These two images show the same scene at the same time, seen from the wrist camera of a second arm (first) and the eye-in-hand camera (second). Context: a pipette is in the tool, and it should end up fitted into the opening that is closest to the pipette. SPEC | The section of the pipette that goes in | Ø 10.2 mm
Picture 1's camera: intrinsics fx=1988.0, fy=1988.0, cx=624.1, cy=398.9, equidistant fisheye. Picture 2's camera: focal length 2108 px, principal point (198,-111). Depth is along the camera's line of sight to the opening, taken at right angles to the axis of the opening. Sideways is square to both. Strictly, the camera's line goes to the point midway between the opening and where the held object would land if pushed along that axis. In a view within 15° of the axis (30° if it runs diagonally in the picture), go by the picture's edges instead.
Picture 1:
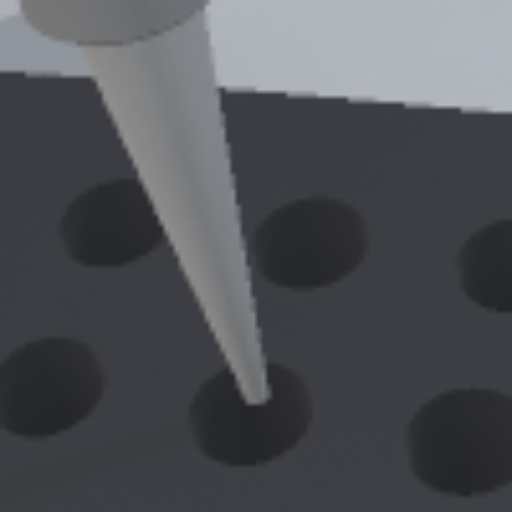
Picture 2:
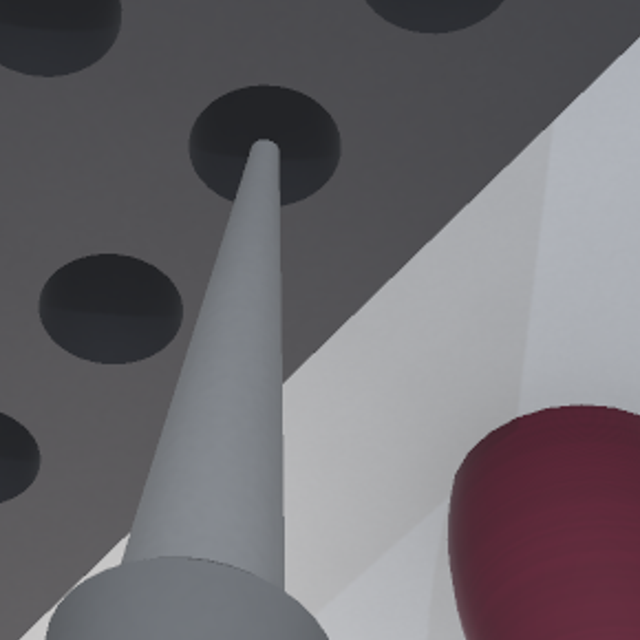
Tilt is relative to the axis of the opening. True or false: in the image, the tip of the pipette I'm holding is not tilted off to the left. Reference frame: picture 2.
True
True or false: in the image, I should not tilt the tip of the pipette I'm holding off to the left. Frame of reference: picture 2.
False
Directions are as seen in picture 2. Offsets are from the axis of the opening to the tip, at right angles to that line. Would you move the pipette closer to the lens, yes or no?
No
